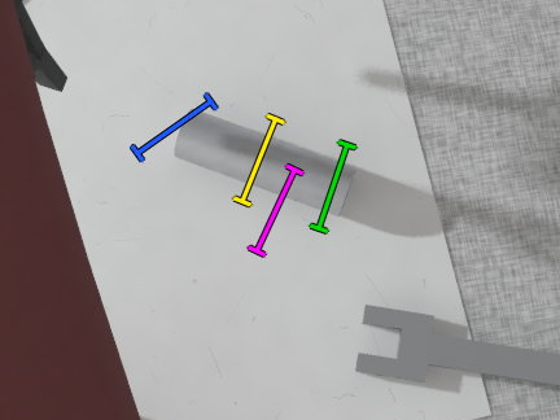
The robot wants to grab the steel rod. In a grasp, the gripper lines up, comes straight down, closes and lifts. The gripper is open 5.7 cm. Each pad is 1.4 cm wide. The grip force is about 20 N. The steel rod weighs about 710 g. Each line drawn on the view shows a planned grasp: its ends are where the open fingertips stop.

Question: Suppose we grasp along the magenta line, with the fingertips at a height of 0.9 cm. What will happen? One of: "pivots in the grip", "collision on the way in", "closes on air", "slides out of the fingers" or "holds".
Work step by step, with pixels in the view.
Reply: Open fingertips: (256, 251) and (294, 169)
Way in: a finger hits the steel rod at (303, 164).
Answer: collision on the way in
